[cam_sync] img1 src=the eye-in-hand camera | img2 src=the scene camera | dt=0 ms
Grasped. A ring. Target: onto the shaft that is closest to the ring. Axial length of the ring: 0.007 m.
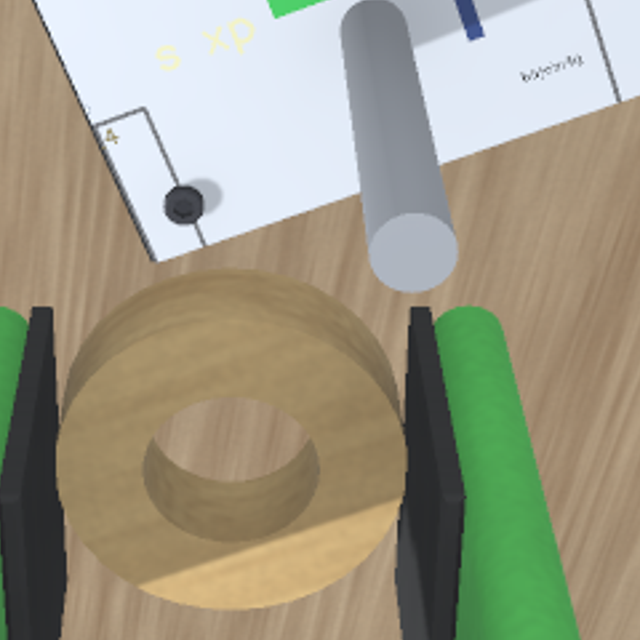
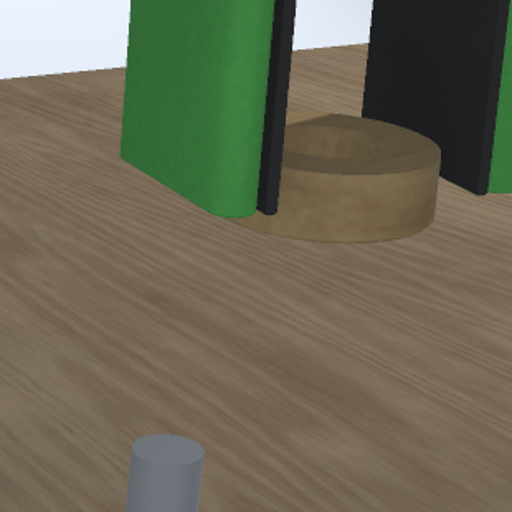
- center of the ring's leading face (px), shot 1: [231, 412]
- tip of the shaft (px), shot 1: [413, 253]
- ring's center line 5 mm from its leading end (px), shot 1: [231, 457]
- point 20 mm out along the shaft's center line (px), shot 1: [437, 387]
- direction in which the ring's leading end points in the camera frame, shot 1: [0.00, -0.49, 0.87]
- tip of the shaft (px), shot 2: [168, 449]
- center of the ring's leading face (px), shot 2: [320, 208]
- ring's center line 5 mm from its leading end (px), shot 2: [325, 157]
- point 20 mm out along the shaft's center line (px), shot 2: [190, 249]
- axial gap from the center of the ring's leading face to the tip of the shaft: 22.9 mm
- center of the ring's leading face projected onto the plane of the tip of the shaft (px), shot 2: [292, 429]
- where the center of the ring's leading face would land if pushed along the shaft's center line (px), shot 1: [233, 254]
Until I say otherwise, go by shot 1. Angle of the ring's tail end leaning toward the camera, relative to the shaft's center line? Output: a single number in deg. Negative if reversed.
-2
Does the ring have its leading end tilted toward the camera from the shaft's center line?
yes
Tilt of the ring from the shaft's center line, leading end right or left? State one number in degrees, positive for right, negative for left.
0
